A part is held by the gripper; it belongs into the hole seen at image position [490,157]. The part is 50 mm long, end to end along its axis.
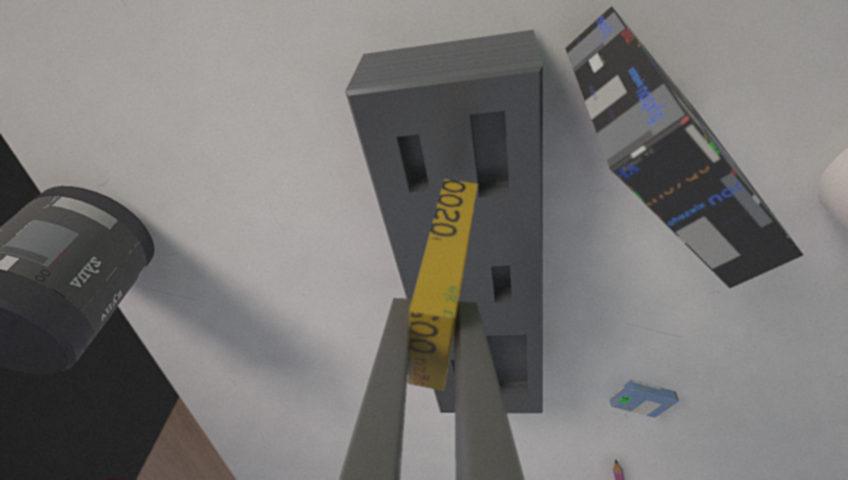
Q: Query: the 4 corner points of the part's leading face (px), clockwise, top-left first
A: [444, 178], [477, 183], [466, 259], [437, 254]
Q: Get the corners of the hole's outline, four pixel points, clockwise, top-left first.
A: [469, 114], [505, 110], [509, 195], [478, 197]
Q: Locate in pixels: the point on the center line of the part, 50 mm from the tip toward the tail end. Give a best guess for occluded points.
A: [428, 353]
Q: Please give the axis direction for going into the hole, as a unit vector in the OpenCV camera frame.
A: [0.09, -0.67, 0.74]
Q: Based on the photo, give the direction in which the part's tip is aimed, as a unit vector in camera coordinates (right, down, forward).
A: [0.18, -0.67, 0.72]
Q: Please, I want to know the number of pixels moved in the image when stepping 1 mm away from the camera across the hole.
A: 2.5
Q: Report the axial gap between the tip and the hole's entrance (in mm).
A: 24.7 mm
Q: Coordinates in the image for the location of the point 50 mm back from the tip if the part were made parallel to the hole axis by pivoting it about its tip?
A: [448, 354]
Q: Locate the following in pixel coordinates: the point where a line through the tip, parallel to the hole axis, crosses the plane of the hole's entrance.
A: [458, 177]
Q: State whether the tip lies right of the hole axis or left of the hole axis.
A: left
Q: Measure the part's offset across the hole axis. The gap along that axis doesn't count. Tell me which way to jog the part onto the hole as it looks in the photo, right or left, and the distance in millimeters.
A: Right, 11.2 millimeters
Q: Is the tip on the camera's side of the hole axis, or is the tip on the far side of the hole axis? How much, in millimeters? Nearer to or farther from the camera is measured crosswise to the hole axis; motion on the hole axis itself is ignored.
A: far side, 8.6 mm
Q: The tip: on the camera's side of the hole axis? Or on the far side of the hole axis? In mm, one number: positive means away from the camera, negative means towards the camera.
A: 8.6
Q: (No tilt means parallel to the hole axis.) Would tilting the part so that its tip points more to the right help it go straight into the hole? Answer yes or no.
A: no
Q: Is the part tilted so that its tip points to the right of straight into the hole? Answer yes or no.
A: yes
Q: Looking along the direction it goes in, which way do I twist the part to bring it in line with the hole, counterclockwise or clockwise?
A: Twist it 12.1° counterclockwise.
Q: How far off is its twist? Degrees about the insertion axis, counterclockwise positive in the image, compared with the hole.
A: -12.1
